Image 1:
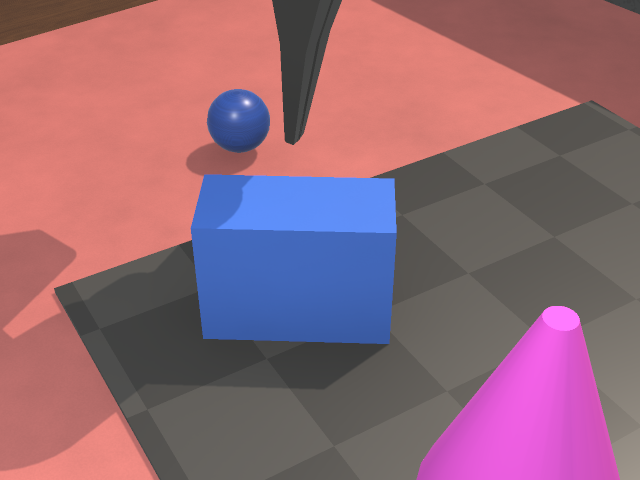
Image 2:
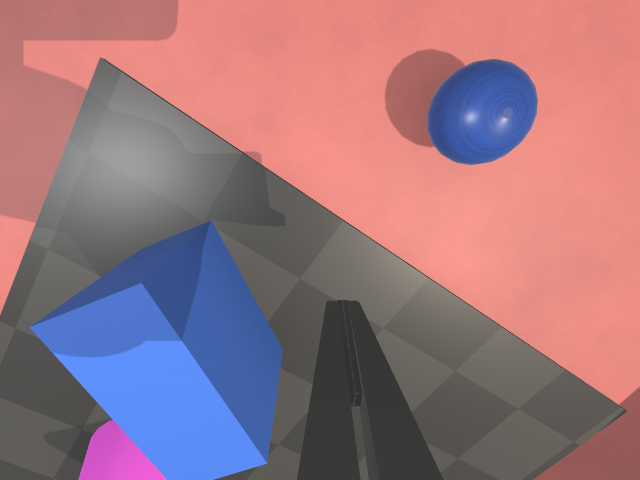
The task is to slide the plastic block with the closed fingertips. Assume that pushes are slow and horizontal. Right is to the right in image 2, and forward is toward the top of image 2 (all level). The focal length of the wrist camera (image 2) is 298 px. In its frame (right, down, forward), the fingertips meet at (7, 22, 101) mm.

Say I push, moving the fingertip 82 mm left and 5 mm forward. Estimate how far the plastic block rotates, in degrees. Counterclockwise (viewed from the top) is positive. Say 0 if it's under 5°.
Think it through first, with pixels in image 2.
The push goes from (342, 305) to (91, 293).
In image 2, it goes mostly left.
The center of mass is at (195, 341). Projected to the push's height, it's at (176, 377).
The push's line passes above the center of mass.
Pushing left, above the center of mass, turns it counterclockwise.
Answer: 33

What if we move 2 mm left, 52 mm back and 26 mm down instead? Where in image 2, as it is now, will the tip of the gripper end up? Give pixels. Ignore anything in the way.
(330, 368)

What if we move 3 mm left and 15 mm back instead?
(331, 341)
